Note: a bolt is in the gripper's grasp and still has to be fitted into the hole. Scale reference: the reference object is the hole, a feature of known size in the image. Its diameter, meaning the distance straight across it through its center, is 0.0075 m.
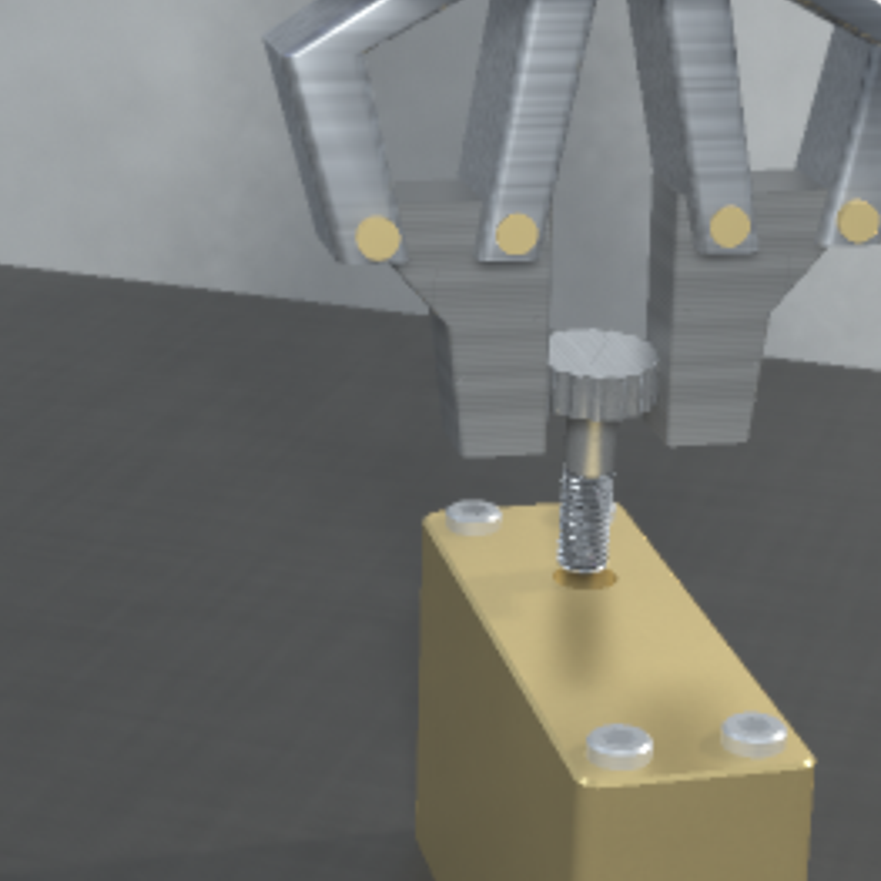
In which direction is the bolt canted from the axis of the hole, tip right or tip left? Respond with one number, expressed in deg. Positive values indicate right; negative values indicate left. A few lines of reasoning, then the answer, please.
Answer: Tip at (582, 563)
20 mm back along its center line: (593, 404)
If it were straight, that would be at (589, 400)
The difference has a component of 4.2 px right
At about 8.84 px/mm, that's 4.2 / 8.84 = 0.5 mm
Its tail end leans asin(0.5 / 20) = 1° that way, so its tip points left
=> -1
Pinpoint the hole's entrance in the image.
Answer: (585, 577)
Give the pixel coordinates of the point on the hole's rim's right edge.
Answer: (617, 578)
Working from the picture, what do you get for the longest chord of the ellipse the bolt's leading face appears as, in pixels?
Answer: 50
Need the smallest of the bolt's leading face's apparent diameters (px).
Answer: 22
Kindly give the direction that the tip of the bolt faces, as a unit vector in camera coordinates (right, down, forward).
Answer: [-0.06, 0.93, 0.36]
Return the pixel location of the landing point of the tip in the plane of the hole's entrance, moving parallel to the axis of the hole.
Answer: (581, 575)
